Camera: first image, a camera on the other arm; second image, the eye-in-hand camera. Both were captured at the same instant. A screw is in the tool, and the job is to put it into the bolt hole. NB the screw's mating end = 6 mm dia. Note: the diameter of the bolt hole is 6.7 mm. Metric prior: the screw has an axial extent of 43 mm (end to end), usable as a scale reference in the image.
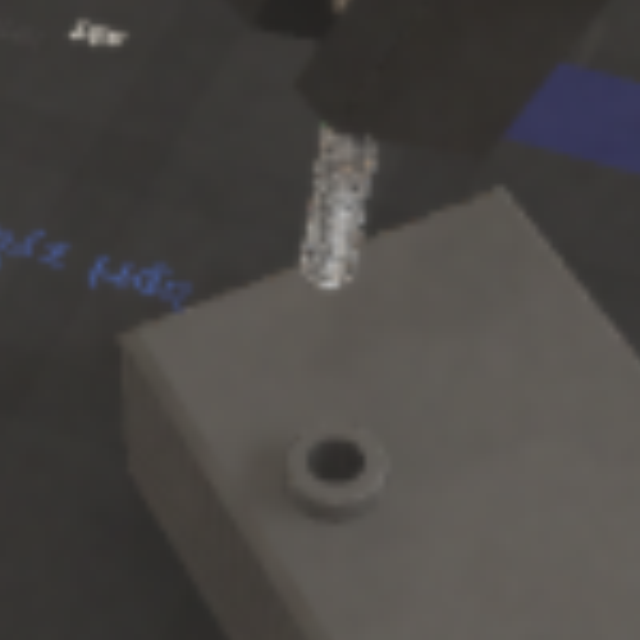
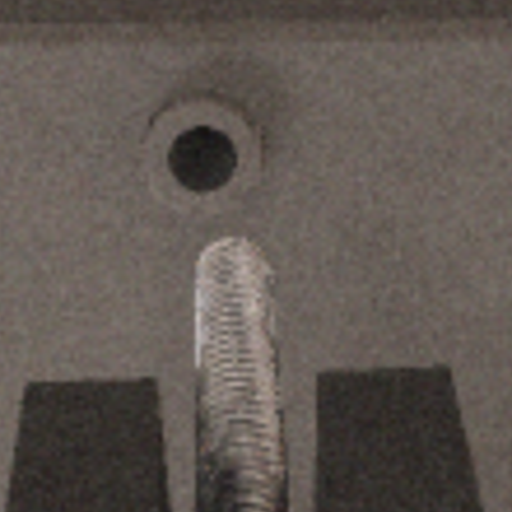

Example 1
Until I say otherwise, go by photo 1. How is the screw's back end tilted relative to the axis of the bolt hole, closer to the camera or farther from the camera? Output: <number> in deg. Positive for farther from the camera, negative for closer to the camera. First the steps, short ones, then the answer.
Tip at [327, 271]
10 mm back along its center line: [339, 203]
If it were straight, that would be at [328, 207]
The difference has a component of 4.6 px farther from the camera
At about 6.89 px/mm, that's 4.6 / 6.89 = 0.7 mm
Its back end leans asin(0.7 / 10) = 4° that way, so its tip points closer to the camera
Answer: 4
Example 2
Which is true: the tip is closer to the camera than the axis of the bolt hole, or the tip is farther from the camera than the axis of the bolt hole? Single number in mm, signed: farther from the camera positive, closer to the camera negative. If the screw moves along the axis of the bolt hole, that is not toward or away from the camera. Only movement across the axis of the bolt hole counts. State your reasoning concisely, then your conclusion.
Photo 1: tip at [327, 271], bolt hole at [335, 460]
Photo 2: tip at [233, 269], bolt hole at [202, 159]
Let g be the gap along the axis, d the offset away from photo 1's camera, and s the offset to the right in photo 1
s ≈ -1.4 mm
In photo 1 it looks 20.3 mm out along the axis: 0.62 g + 0.79 d = 20.3
In photo 2 it looks 2.6 mm across the axis (right is positive): 0.89 d - 0.46 s = 2.6
Solving: g = 29.9 mm, d = 2.2 mm
Answer: 2.2
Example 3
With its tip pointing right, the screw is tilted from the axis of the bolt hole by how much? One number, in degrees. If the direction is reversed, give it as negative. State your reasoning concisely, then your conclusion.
Tip at [327, 271]
10 mm back along its center line: [339, 203]
If it were straight, that would be at [328, 207]
The difference has a component of 10.5 px right
At about 9.47 px/mm, that's 10.5 / 9.47 = 1.1 mm
Its back end leans asin(1.1 / 10) = 6° that way, so its tip points left
Answer: -6
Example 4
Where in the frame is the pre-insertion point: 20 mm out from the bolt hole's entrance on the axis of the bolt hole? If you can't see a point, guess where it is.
[338, 347]
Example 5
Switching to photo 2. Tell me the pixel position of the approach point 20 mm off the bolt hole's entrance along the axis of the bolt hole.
[201, 228]
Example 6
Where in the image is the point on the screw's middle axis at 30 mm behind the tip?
[242, 500]
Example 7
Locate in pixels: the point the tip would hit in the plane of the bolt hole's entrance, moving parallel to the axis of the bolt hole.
[229, 157]
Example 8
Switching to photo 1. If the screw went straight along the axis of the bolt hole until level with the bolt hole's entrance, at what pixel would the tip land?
[324, 445]
